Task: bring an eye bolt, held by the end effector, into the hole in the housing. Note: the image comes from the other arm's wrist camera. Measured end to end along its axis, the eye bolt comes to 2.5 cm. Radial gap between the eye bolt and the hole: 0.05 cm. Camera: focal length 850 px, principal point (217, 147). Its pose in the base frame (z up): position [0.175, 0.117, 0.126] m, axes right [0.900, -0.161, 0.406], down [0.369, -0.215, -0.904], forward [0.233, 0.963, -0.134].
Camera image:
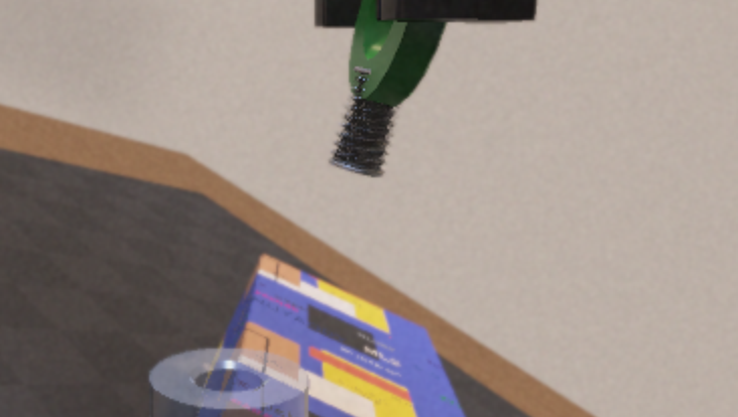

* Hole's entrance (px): (229, 375)
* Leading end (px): (355, 169)
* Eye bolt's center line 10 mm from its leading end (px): (382, 74)
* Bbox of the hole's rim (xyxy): [194, 363, 263, 389]
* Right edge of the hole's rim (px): (263, 377)
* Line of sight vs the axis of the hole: 68°
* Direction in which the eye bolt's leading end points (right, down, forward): [-0.25, 0.96, 0.12]
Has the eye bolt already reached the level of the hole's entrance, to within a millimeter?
No
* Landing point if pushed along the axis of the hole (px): (349, 372)
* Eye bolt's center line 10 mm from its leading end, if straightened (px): (357, 71)
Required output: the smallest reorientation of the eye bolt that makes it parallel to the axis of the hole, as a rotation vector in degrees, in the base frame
[-3, -14, 0]
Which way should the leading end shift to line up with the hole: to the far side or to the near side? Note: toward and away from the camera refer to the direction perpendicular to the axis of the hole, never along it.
Near side
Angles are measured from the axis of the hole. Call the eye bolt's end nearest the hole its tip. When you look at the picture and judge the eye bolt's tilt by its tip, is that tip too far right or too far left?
The tip is too far left.
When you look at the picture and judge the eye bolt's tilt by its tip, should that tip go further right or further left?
The tip should go further right.
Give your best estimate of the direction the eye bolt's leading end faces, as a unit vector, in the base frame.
[0.16, -0.05, -0.99]
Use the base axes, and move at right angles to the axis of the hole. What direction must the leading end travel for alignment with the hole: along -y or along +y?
+y
